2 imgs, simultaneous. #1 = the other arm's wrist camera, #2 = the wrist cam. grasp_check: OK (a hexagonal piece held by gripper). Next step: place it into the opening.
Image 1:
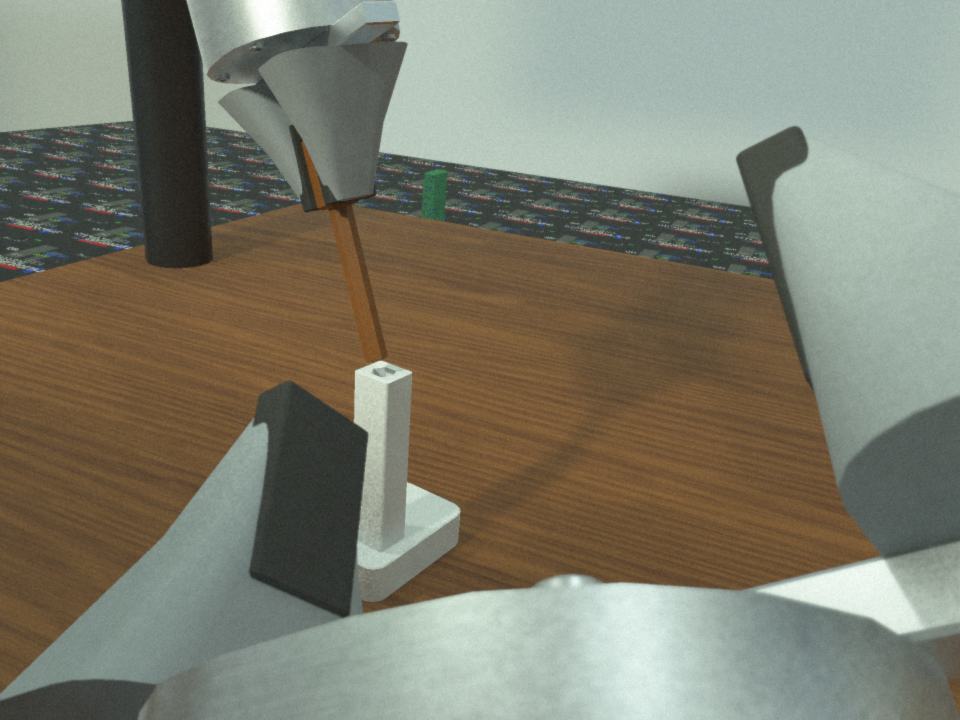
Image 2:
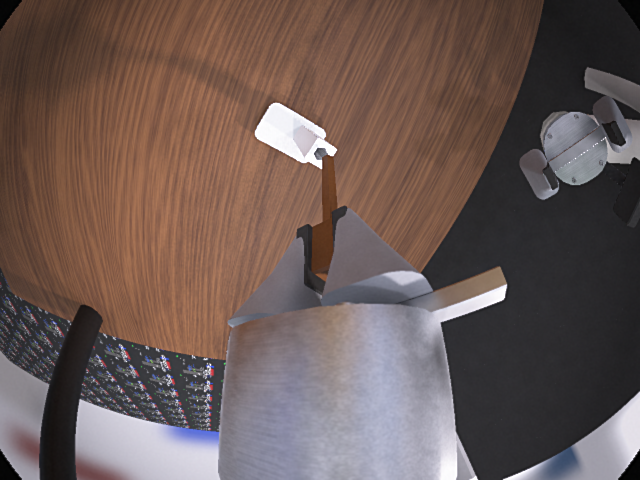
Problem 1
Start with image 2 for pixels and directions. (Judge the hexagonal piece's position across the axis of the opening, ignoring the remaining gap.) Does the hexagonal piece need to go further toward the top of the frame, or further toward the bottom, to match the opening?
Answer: Further toward the top

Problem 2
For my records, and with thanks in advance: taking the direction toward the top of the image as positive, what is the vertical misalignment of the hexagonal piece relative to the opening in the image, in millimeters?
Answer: -2 mm

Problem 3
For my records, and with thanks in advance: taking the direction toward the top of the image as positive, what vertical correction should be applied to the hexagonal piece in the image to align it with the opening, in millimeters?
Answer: +2 mm

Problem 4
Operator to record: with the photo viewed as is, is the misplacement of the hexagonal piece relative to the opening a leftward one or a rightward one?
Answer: Rightward

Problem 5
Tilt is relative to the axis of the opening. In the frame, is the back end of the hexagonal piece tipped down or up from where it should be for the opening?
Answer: down

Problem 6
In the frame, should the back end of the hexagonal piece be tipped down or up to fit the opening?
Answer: up

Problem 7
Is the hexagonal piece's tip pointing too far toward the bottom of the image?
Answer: No

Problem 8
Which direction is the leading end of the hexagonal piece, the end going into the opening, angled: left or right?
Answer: right

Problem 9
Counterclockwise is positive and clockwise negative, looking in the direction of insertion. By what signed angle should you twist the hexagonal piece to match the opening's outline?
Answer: +18.5°

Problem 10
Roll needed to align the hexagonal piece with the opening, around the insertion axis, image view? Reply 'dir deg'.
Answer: ccw 18.5
